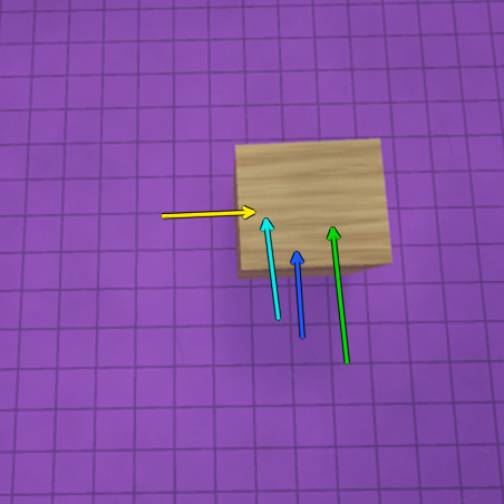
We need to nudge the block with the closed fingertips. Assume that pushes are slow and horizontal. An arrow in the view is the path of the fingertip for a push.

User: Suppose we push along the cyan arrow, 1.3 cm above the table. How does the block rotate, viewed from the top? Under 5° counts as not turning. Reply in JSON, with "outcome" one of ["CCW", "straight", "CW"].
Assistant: {"outcome": "CW"}

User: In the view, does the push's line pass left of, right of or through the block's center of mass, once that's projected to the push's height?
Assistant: Left of it

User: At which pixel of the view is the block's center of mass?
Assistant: [299, 218]

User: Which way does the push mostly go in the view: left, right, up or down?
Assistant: up

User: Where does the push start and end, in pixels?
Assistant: From [278, 318] to [266, 220]
